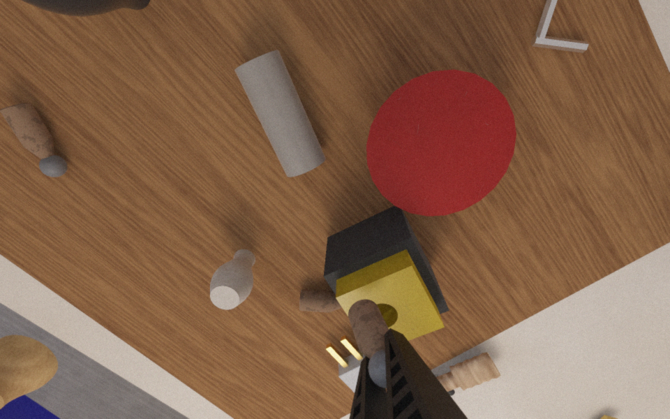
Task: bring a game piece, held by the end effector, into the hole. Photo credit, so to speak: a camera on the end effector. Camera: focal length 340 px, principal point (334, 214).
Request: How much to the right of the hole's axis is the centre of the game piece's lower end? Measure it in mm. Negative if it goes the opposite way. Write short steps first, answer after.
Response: Leading end at (363, 312), hole at (381, 316)
Gap along the axis ≈ 10.8 mm
Pushed straight in, it lands at (361, 295)
Its miss has a component of 17.3 px to the left
Scale that way ≈ 2.23 px/mm
Offset = 17.3 / 2.23 = 7.8 mm
Final answer: -7.8
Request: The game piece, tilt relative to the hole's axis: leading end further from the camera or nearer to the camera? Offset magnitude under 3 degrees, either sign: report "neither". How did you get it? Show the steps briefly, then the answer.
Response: Leading end at (363, 312)
20 mm back along its center line: (376, 344)
If it were straight, that would be at (365, 349)
The difference has a component of 3.0 px nearer to the camera
At about 2.08 px/mm, that's 3.0 / 2.08 = 1.4 mm
Its rear end leans asin(1.4 / 20) = 4° that way, so its leading end points further from the camera
Final answer: further
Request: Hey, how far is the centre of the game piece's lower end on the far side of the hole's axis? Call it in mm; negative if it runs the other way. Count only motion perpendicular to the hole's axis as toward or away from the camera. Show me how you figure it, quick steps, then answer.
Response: Leading end at (363, 312), hole at (381, 316)
Gap along the axis ≈ 10.8 mm
Pushed straight in, it lands at (361, 295)
Its miss has a component of 22.4 px nearer to the camera
Scale that way ≈ 1.77 px/mm
Offset = 22.4 / 1.77 = 12.7 mm
Final answer: -12.7
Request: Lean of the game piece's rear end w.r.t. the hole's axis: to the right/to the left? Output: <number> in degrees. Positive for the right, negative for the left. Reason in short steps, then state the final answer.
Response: Leading end at (363, 312)
20 mm back along its center line: (376, 344)
If it were straight, that would be at (365, 349)
The difference has a component of 11.2 px to the right
At about 2.78 px/mm, that's 11.2 / 2.78 = 4.0 mm
Its rear end leans asin(4.0 / 20) = 12° that way, so its leading end points to the left
Final answer: 12
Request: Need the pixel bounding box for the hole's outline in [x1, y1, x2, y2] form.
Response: [365, 303, 397, 328]
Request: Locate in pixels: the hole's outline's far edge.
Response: (382, 328)
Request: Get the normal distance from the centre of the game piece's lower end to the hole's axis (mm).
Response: 14.8 mm
